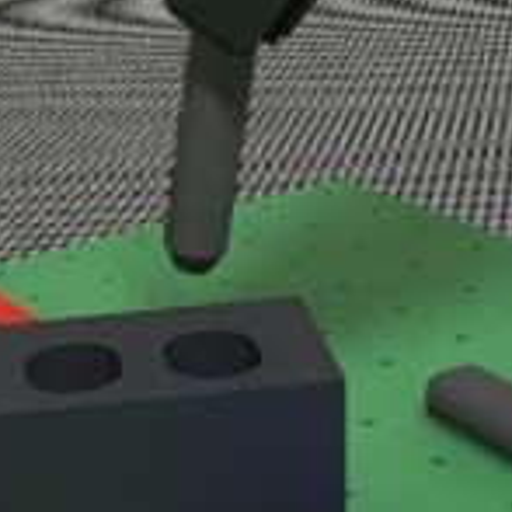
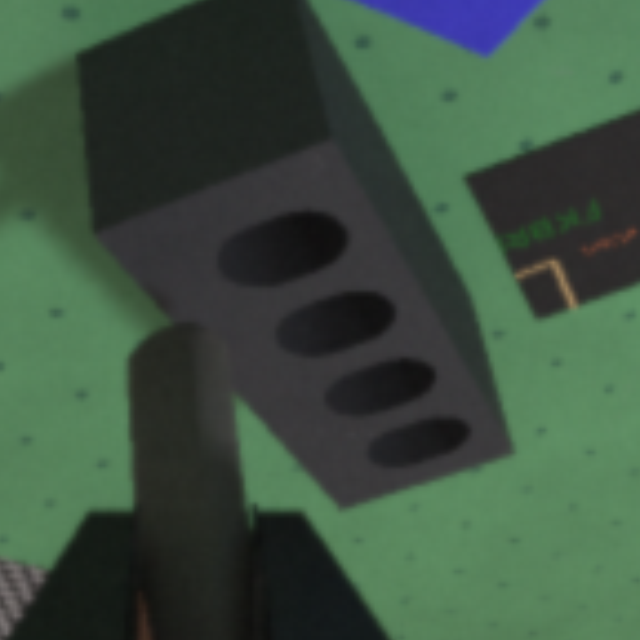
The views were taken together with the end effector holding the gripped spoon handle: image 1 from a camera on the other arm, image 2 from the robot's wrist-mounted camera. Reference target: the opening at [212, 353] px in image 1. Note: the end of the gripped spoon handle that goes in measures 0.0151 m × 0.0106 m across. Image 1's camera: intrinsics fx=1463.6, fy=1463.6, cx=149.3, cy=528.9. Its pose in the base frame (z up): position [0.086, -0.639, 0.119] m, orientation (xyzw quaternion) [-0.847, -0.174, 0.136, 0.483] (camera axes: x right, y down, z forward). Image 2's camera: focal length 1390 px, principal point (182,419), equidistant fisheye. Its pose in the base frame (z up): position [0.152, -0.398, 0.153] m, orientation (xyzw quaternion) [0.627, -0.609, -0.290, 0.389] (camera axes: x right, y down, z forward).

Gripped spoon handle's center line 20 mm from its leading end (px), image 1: (208,147)
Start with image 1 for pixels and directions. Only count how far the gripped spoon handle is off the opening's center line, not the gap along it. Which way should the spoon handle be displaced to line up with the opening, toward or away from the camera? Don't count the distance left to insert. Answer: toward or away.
toward
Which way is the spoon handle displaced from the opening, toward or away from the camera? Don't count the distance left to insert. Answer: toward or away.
away
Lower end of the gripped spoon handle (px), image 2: (175,340)
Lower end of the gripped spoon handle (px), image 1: (191,264)
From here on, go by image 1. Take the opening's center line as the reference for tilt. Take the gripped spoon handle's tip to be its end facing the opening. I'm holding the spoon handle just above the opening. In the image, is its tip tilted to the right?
No
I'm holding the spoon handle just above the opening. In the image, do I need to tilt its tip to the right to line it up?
Yes
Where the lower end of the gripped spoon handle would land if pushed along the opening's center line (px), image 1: (194,311)
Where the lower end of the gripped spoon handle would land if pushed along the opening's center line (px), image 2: (169,295)
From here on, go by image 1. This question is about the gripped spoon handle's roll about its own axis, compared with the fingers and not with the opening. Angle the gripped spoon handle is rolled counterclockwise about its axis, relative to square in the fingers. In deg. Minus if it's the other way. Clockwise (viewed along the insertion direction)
23
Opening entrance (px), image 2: (282,250)
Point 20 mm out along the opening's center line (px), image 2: (304,361)
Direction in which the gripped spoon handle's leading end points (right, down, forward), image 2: [-0.07, -0.74, 0.67]
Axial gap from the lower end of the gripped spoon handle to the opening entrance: 8.4 mm
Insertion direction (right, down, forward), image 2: [-0.11, -0.84, 0.53]
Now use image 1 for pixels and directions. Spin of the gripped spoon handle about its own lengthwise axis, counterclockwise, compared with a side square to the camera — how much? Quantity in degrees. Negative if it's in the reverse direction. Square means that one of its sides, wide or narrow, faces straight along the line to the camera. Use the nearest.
6
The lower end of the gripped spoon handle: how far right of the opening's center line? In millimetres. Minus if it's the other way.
-2.6
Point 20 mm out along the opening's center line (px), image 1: (206,232)
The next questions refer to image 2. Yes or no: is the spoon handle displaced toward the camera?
No
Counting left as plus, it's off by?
17.8 mm
